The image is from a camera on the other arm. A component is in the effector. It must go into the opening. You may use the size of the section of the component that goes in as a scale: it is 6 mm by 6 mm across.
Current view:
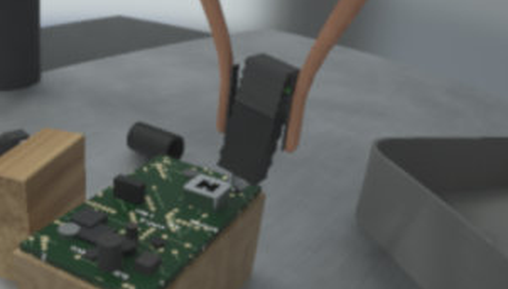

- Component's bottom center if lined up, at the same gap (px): (208, 183)
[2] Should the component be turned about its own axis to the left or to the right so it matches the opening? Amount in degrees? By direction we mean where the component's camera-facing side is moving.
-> Unclear from this view: somewhere between 9° left and 37° right. I'd look again from closer, or from another side.
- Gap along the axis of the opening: 1.0 mm
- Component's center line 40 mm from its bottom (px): (269, 80)
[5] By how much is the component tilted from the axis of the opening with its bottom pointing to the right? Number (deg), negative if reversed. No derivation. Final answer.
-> -8
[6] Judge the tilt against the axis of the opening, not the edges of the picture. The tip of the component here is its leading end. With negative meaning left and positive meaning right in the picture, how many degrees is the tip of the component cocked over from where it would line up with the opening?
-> -8°
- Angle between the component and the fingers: 9°
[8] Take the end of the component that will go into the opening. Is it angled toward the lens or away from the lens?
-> Away from the lens
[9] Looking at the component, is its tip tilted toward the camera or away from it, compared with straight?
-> away
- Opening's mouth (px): (208, 185)
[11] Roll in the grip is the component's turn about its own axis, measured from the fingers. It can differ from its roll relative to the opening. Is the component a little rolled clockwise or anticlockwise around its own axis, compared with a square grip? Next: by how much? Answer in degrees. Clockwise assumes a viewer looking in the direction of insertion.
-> Unclear from this view: somewhere between 35° clockwise and 12° anticlockwise. A closer look or another angle would help.
